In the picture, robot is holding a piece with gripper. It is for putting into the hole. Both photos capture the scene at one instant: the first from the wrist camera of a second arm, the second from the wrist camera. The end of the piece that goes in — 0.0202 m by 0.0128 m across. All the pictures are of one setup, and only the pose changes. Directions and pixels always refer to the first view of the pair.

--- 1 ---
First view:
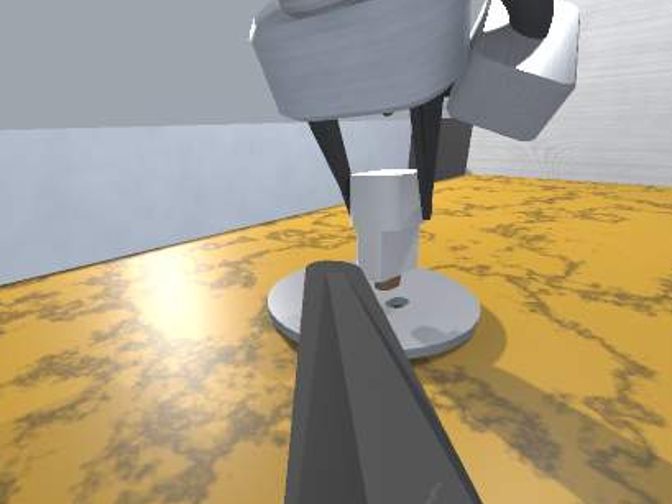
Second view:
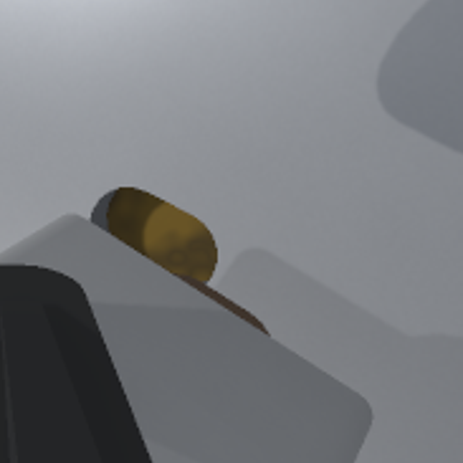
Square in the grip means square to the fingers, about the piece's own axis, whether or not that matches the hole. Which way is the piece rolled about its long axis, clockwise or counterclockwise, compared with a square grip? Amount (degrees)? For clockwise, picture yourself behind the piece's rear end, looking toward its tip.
Clockwise, 20 deg
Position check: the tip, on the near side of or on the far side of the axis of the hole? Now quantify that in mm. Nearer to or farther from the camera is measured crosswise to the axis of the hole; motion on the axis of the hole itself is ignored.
Near side, 12.8 mm
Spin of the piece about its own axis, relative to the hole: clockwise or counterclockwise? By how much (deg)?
Clockwise, 4 deg

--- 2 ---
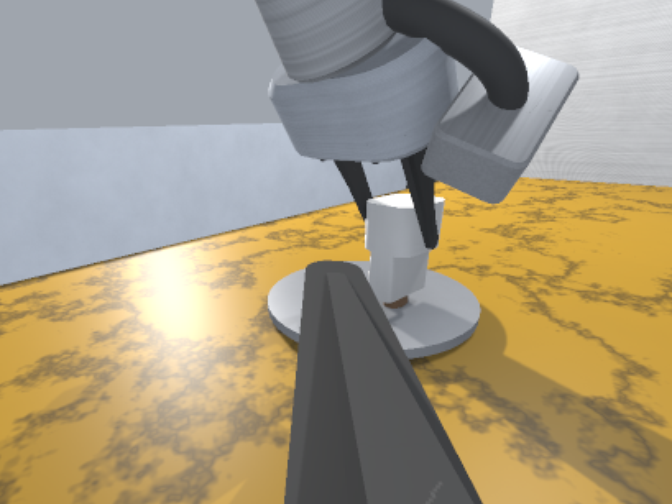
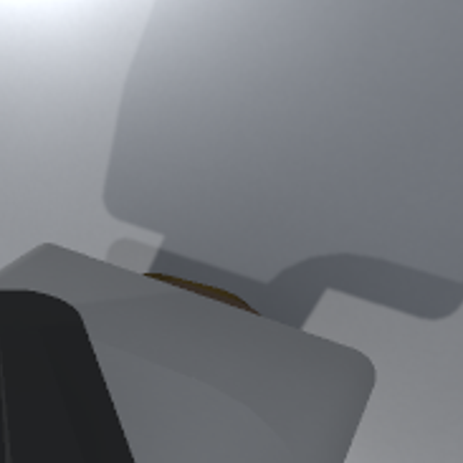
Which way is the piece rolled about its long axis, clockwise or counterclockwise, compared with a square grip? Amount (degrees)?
Clockwise, 5 deg
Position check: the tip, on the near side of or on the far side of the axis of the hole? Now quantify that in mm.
Near side, 2.1 mm
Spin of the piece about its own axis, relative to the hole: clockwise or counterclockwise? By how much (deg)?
Clockwise, 5 deg

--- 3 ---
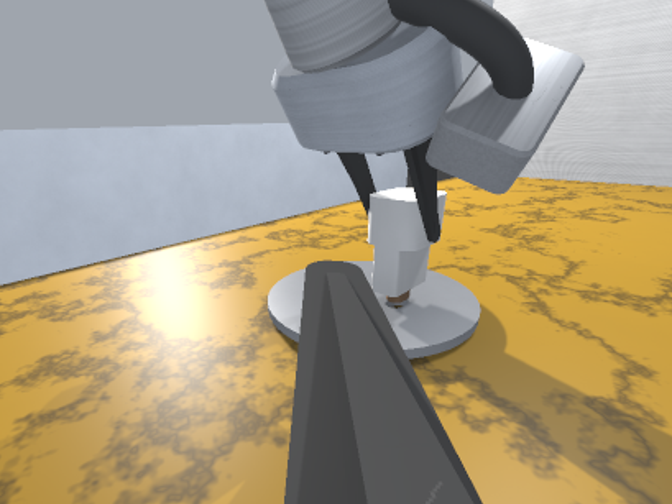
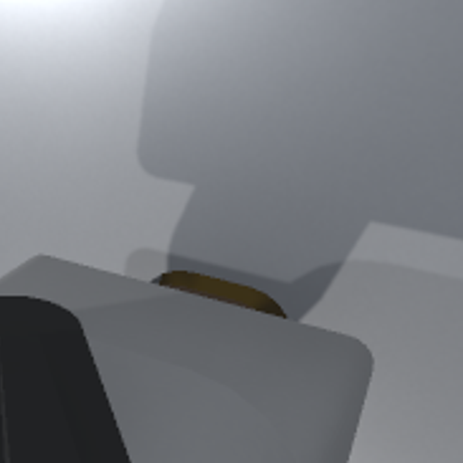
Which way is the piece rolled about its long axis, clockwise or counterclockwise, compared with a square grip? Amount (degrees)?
0 deg
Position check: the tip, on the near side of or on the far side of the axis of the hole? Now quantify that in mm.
0.0 mm
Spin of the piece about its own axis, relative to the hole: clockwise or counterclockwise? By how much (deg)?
0 deg

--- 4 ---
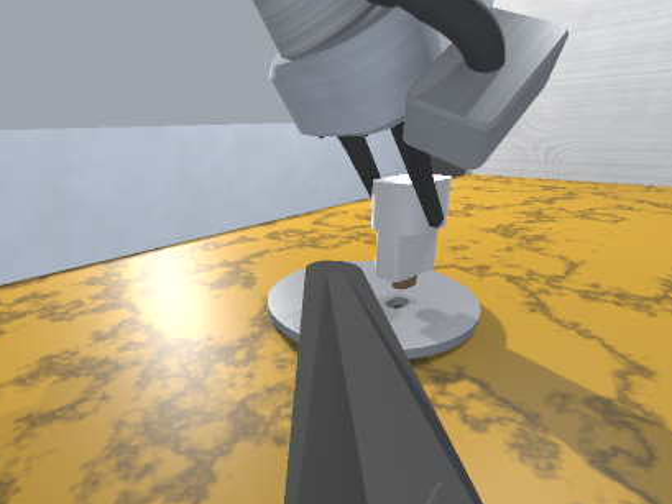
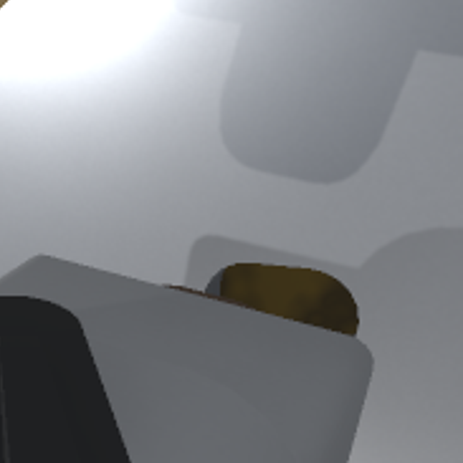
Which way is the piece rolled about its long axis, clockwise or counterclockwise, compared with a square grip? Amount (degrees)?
0 deg
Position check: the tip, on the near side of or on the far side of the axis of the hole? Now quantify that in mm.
Far side, 5.1 mm
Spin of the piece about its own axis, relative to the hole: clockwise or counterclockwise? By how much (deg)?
Clockwise, 9 deg

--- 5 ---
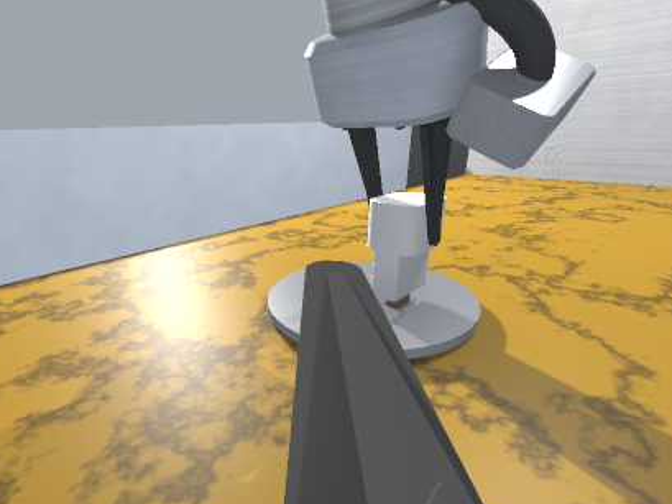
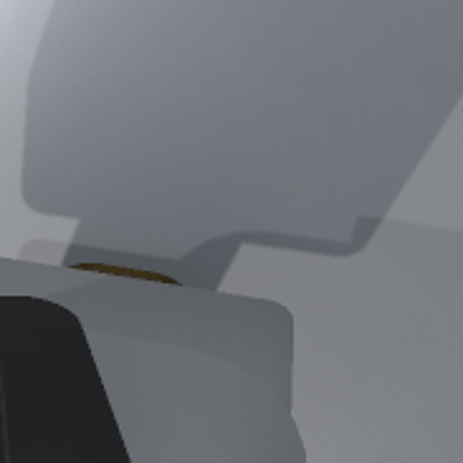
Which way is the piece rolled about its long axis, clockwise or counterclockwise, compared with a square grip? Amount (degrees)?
0 deg
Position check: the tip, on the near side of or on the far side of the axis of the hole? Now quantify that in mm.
0.0 mm
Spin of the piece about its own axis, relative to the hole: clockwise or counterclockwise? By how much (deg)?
0 deg

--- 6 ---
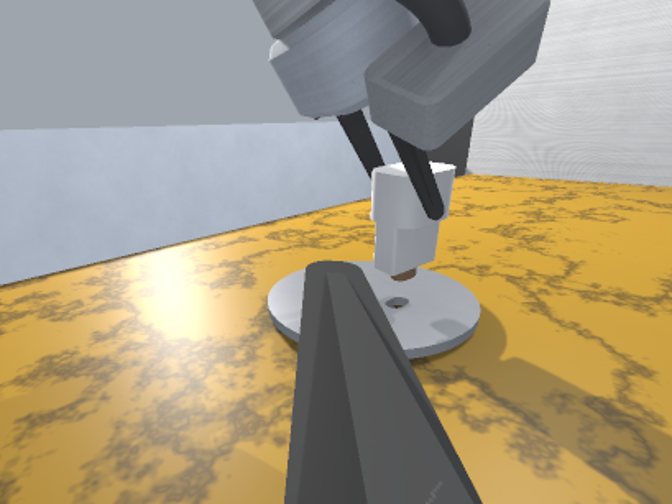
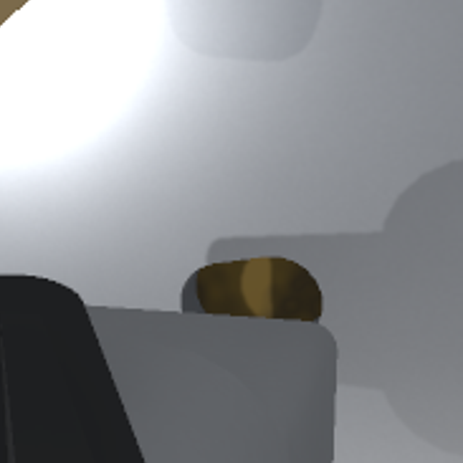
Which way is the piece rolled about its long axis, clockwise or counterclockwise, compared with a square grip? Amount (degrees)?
Counterclockwise, 10 deg
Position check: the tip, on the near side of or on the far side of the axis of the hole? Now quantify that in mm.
Far side, 3.9 mm
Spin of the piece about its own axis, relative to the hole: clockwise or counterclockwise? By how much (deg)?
Clockwise, 12 deg
